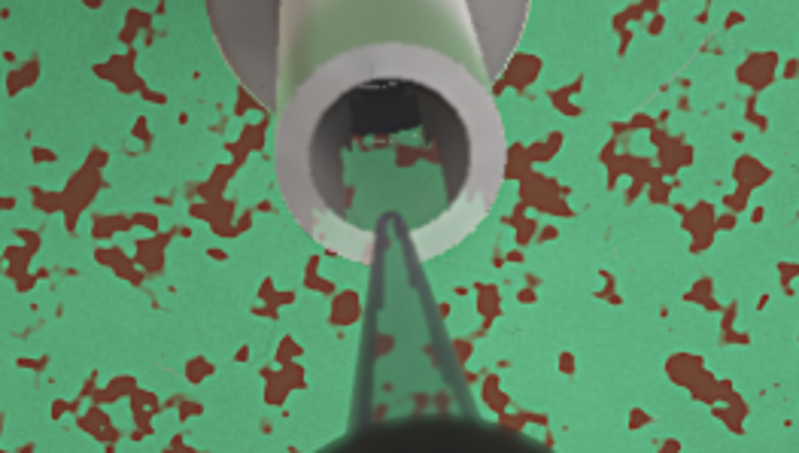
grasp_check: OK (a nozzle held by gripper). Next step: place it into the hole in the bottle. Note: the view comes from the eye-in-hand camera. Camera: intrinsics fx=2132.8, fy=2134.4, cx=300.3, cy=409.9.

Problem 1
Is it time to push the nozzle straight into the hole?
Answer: Yes. It's lined up and straight, so push it straight in.
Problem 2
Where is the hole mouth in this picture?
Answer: [389, 156]
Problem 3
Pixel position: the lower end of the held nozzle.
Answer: [390, 224]
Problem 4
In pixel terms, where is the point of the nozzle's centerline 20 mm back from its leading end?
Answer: [402, 327]
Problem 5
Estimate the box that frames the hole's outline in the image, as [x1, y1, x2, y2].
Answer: [308, 77, 471, 233]
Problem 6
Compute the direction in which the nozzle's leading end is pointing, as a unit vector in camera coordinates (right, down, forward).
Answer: [0.00, -0.41, 0.91]
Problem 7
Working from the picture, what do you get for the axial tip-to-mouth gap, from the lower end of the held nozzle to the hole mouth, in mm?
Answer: 16.5
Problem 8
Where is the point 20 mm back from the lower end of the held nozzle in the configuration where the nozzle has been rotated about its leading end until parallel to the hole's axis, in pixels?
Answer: [402, 327]
